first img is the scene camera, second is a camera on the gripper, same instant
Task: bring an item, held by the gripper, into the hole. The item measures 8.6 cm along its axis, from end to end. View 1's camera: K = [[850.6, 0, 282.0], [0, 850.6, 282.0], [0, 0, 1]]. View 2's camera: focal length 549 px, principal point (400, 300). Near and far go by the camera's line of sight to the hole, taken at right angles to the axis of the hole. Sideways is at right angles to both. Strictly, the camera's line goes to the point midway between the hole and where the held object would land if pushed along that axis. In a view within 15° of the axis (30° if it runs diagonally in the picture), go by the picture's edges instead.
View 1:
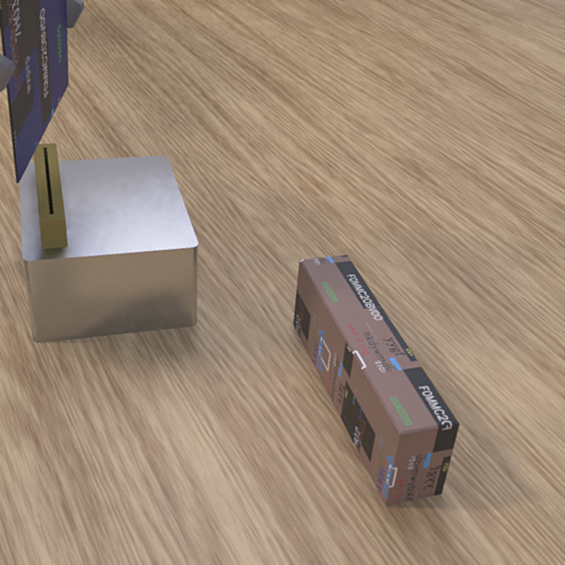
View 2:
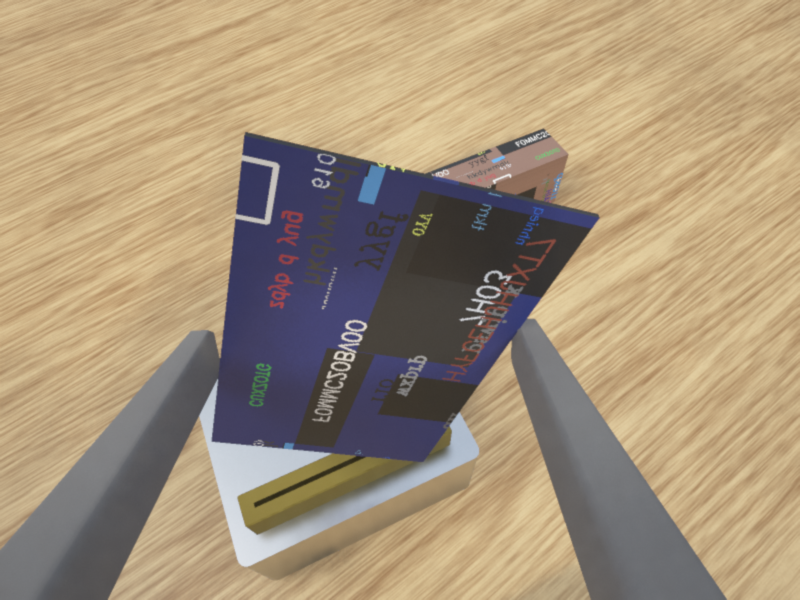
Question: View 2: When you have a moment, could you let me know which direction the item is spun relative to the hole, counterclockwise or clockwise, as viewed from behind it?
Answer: Clockwise

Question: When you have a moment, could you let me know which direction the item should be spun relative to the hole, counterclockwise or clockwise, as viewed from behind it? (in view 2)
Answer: Counterclockwise

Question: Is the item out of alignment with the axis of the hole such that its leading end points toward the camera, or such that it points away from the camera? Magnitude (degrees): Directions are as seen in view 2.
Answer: toward, 1 degree

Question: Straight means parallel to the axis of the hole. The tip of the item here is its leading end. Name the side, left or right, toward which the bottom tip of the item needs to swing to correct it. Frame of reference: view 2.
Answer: right
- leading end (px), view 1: (43, 131)
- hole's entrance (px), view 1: (48, 178)
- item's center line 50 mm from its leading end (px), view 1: (37, 22)
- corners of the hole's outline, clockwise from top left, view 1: (43, 148), (46, 148), (53, 212), (49, 213)
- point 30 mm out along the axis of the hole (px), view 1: (41, 104)
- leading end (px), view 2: (322, 451)
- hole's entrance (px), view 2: (347, 463)
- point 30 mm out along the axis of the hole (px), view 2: (333, 426)
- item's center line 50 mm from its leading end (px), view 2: (372, 330)
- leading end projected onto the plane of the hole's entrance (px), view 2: (331, 470)
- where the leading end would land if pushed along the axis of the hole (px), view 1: (47, 172)
